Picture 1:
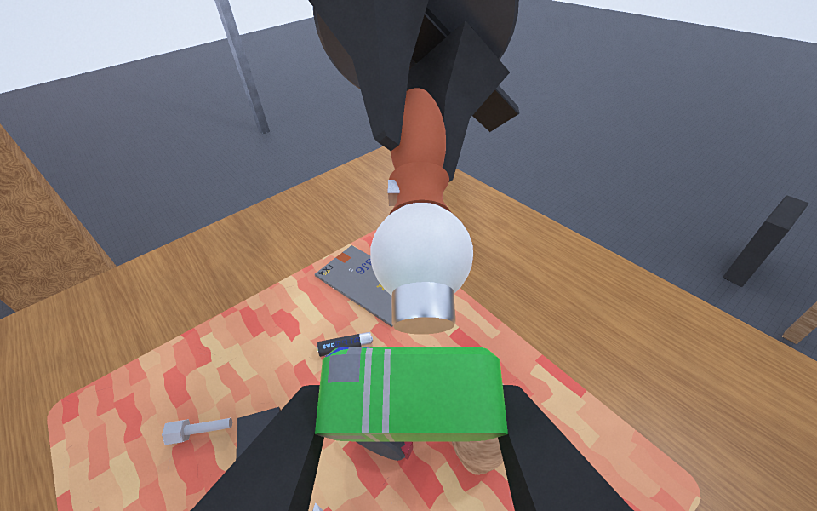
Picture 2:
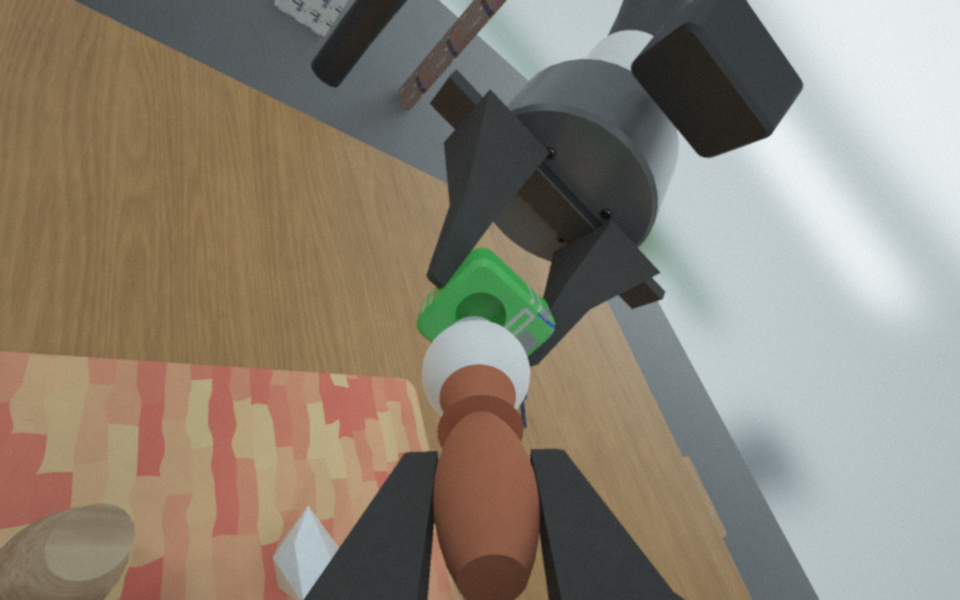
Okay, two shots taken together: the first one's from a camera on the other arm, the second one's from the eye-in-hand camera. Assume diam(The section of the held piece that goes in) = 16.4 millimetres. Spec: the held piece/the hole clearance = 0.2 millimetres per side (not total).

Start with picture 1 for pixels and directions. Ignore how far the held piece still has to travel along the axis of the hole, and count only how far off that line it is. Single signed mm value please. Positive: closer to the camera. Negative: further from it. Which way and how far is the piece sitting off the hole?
-4.3

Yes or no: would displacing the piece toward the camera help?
Yes

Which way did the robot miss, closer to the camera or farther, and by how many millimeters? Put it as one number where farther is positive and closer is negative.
+4.3 mm

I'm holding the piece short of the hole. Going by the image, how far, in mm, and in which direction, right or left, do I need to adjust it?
0.8 mm, right
